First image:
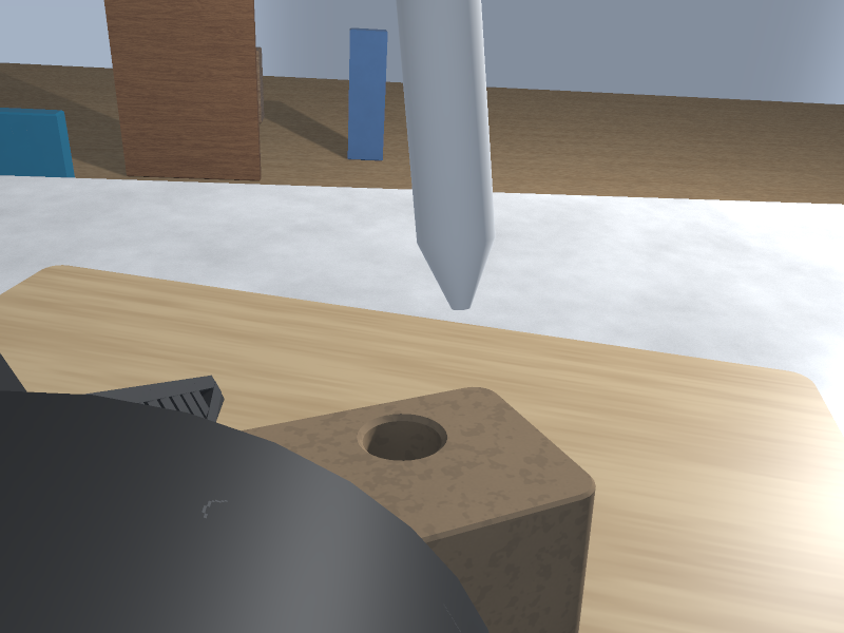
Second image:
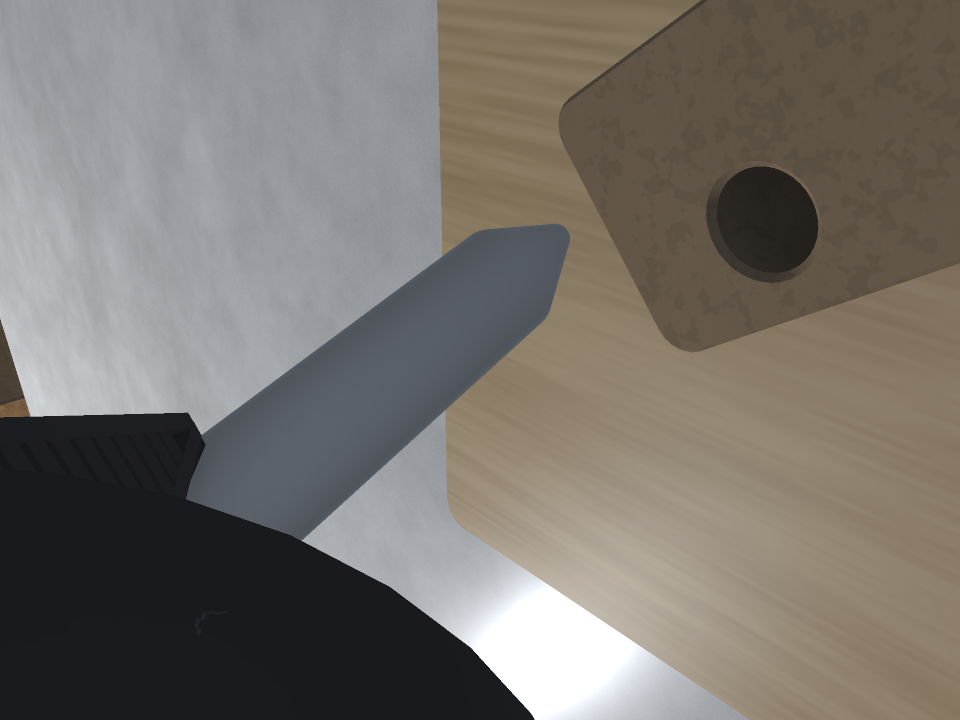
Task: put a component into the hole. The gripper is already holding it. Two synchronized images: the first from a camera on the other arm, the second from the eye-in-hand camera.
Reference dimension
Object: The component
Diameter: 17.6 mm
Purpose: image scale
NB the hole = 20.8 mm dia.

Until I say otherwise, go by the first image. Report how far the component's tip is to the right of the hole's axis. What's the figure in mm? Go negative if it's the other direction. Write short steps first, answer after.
Tip at [461, 308], hole at [402, 435]
Gap along the axis ≈ 40.1 mm
Pushed straight in, it lands at [455, 458]
Its miss has a component of 53.9 px to the right
Scale that way ≈ 3.91 px/mm
Offset = 53.9 / 3.91 = 13.8 mm
Answer: 13.8

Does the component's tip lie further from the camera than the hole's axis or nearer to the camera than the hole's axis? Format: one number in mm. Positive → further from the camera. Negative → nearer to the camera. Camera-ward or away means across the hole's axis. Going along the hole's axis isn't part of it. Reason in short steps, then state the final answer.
The first image: tip at [461, 308], hole at [402, 435]
The second image: tip at [559, 235], hole at [761, 223]
Let g be the gap along the axis, d the offset away from the first image's camera, and s the offset to the right in the first image
s ≈ 13.8 mm
In the first image it looks 28.9 mm out along the axis: 0.86 g + 0.51 d - 0.02 s = 28.9
In the second image it looks -16.1 mm across the axis (down is positive): 0.86 d - 0.52 s = -16.1
Solving: g = 40.1 mm, d = -10.4 mm
Answer: -10.4

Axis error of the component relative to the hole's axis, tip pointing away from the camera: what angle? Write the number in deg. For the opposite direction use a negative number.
-7
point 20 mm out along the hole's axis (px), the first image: [402, 366]
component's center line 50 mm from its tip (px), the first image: [444, 80]
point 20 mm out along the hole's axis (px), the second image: [702, 259]
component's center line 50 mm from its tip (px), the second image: [359, 400]
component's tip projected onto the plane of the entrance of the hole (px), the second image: [692, 167]
